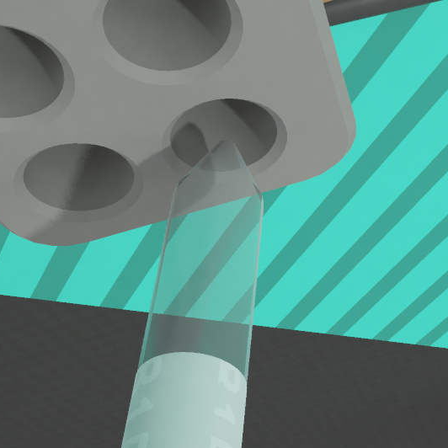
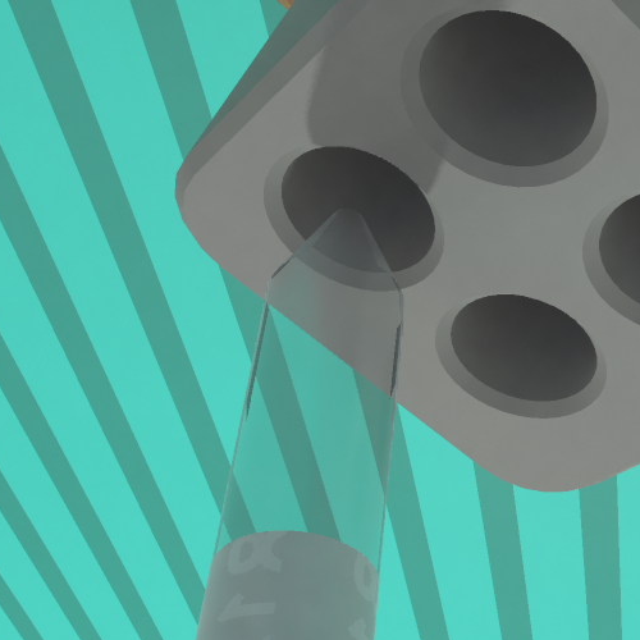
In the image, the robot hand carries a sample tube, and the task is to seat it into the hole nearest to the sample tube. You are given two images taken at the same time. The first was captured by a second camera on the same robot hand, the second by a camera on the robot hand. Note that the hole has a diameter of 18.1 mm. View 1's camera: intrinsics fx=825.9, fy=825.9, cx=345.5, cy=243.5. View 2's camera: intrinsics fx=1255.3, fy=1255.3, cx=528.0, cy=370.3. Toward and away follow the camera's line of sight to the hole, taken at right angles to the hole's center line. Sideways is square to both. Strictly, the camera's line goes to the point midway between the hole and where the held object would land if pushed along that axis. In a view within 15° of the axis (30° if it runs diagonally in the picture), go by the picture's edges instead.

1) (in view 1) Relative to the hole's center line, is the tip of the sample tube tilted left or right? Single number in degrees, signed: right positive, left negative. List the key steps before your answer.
Tip at (226, 148)
50 mm back along its center line: (188, 406)
If it were straight, that would be at (270, 424)
The difference has a component of 76.4 px left
At about 7.69 px/mm, that's 76.4 / 7.69 = 9.9 mm
Its back end leans asin(9.9 / 50) = 11° that way, so its tip points right
Answer: 11
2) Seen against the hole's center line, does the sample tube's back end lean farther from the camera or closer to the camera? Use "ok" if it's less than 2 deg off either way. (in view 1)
closer
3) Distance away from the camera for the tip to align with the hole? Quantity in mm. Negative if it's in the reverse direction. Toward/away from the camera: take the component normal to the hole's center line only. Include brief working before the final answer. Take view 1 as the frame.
View 1: tip at (226, 148), hole at (225, 143)
View 2: tip at (347, 220), hole at (353, 221)
Let g be the gap along the axis, d the offset away from view 1's camera, and s the offset to the right in view 1
s ≈ 0.1 mm
In view 1 it looks 0.8 mm out along the axis: 0.75 g + 0.66 d = 0.8
In view 2 it looks 0.3 mm out along the axis: 0.72 g - 0.33 d + 0.61 s = 0.3
Solving: g = 0.6 mm, d = 0.5 mm
Answer: -0.5
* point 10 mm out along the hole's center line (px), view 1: (232, 189)
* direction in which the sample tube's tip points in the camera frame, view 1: [0.00, -0.74, 0.67]
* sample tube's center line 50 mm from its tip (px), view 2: (290, 613)
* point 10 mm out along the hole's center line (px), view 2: (321, 281)
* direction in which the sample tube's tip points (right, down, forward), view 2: [0.00, -0.74, 0.67]
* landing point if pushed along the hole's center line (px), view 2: (349, 217)
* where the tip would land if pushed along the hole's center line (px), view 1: (226, 145)
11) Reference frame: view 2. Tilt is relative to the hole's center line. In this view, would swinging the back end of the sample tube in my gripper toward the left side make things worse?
No
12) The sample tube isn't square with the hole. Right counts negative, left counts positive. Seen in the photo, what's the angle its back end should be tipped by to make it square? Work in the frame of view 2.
13°
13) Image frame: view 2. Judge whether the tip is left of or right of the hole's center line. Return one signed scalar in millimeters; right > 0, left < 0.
-0.5
